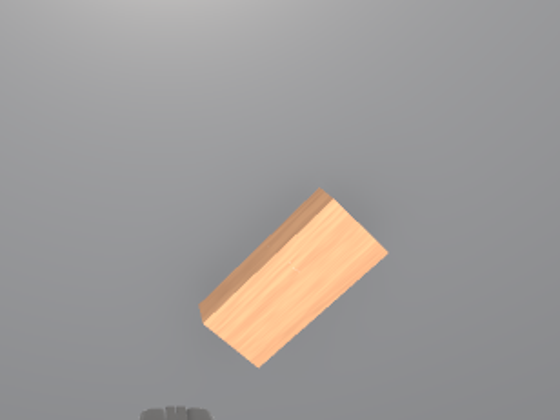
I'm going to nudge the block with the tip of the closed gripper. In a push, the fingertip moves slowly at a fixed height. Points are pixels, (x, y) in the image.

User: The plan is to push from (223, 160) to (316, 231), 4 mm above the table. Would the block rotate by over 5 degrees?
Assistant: Yes.
